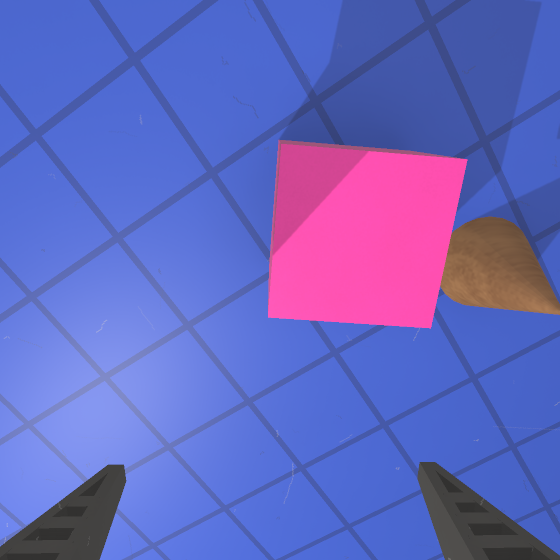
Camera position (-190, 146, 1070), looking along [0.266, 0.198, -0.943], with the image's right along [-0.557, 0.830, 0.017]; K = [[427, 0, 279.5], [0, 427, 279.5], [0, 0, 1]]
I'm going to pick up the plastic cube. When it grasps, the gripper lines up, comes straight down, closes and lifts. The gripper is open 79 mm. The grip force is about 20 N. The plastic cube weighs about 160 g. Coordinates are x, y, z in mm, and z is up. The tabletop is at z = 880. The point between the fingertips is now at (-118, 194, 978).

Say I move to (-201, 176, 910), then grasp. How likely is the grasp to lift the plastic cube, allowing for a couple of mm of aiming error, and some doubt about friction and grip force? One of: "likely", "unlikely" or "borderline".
likely

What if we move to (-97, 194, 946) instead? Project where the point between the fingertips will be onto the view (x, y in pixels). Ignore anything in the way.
(240, 441)

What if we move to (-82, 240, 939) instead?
(318, 506)

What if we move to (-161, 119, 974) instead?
(94, 174)

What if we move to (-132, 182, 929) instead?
(265, 328)

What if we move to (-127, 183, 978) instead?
(257, 429)

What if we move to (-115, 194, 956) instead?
(268, 423)

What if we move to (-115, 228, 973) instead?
(361, 512)
